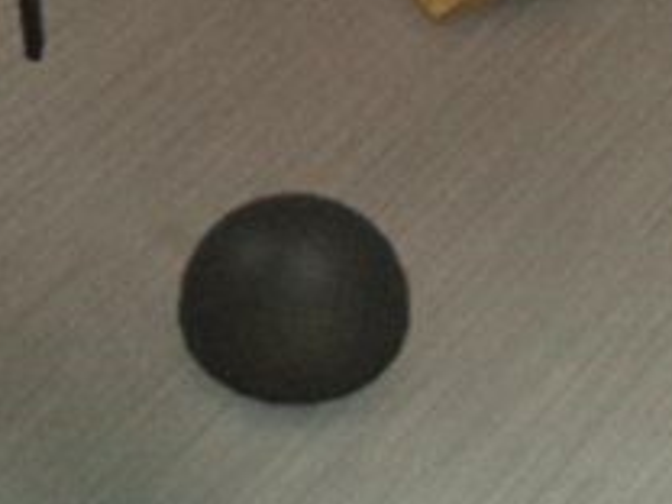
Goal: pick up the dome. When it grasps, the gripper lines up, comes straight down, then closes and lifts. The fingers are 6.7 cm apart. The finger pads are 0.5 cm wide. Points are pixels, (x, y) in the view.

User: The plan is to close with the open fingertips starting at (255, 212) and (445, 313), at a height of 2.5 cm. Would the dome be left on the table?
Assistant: Yes
